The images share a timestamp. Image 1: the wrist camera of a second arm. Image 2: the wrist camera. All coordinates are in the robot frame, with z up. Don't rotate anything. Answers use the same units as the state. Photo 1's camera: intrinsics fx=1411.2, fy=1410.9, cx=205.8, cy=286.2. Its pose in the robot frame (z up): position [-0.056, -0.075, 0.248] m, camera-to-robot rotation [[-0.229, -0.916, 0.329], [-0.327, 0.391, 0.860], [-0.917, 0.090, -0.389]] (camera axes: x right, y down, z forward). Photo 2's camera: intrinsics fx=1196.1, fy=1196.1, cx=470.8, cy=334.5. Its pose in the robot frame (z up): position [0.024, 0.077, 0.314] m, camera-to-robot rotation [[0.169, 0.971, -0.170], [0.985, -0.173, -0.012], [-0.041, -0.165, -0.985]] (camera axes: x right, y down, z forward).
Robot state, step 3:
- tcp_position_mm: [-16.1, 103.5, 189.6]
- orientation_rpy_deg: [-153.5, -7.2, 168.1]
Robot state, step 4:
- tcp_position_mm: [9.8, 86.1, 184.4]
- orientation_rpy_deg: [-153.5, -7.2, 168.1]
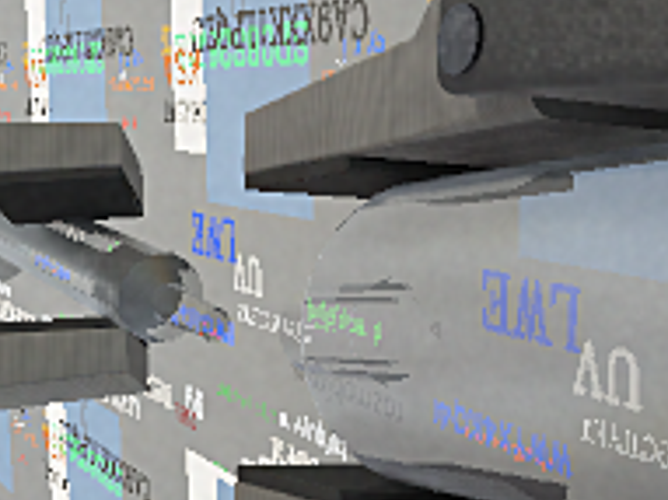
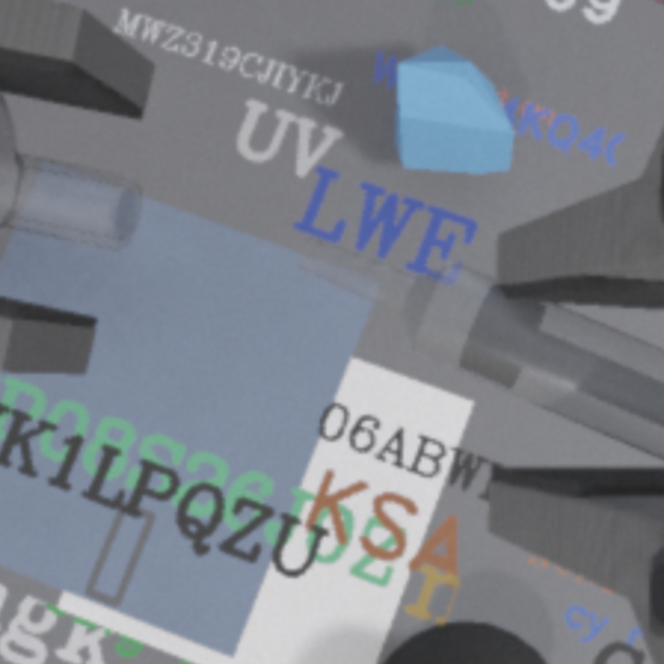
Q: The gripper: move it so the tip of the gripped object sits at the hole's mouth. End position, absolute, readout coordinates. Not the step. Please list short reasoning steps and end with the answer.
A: Now at [9.8, 86.1, 184.4]
Move by [-8.3, -19.3, -1.7]
x: 9.8 - 8.3 = 1.5
y: 86.1 - 19.3 = 66.8
z: 184.4 - 1.7 = 182.7
=> [1.5, 66.8, 182.7]

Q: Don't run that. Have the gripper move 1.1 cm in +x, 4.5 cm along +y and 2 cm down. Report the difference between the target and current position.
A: [11.0, 45.0, -20.0]

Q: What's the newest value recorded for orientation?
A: [-153.5, -7.2, 168.1]

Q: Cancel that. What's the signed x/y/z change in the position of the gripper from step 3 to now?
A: [25.9, -17.4, -5.2]
